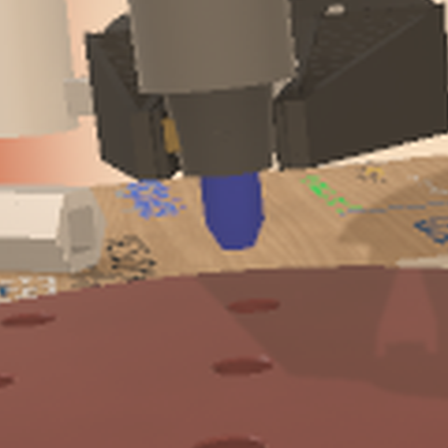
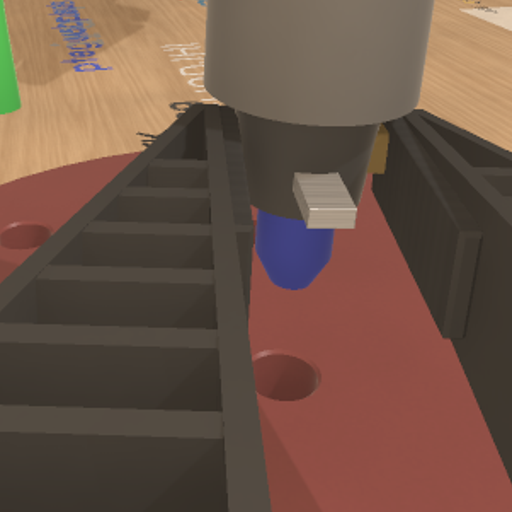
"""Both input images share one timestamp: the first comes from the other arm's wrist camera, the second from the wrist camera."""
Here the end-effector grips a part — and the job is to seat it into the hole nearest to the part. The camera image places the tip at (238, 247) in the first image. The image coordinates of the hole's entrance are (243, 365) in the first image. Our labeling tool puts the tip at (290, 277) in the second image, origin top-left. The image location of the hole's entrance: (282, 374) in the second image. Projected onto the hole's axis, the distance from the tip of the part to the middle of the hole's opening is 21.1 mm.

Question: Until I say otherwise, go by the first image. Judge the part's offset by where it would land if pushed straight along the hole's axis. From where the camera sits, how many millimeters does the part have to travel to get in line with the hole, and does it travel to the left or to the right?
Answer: 1 mm, to the left
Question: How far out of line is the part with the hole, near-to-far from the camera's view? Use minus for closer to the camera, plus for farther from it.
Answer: +5 mm
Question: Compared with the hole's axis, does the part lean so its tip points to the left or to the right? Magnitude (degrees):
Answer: 2 degrees right
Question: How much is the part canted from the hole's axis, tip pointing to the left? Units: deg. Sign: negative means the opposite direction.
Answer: -2
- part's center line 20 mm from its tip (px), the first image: (224, 136)
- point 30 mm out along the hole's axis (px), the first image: (229, 203)
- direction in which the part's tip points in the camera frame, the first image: [0.09, 0.94, 0.31]
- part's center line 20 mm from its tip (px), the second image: (302, 150)
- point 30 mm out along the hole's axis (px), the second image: (290, 206)
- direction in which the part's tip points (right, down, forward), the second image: [-0.03, 0.93, 0.37]
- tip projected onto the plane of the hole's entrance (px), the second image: (284, 395)
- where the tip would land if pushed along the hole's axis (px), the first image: (247, 358)
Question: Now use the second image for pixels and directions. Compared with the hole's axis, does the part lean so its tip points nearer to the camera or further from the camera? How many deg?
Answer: 1 degree further
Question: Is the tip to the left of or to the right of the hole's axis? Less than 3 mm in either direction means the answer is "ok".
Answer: ok
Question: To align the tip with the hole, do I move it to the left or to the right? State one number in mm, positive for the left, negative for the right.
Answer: 0
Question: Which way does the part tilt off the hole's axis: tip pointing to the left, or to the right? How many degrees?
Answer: 2 degrees left
